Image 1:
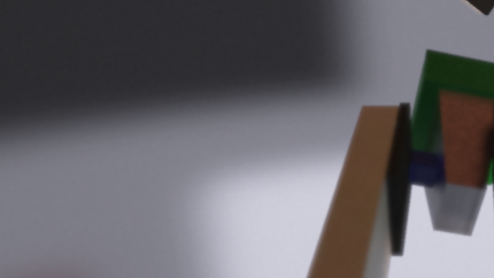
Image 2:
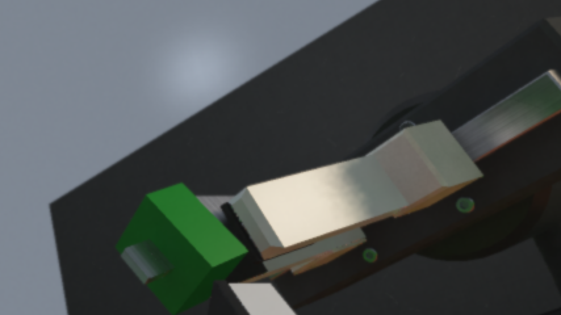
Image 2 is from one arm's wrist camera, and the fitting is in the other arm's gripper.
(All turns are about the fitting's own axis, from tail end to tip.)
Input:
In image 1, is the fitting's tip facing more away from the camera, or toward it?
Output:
away
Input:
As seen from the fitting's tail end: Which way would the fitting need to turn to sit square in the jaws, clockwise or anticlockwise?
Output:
anticlockwise
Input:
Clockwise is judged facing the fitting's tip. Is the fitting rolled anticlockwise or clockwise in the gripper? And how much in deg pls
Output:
13° anticlockwise
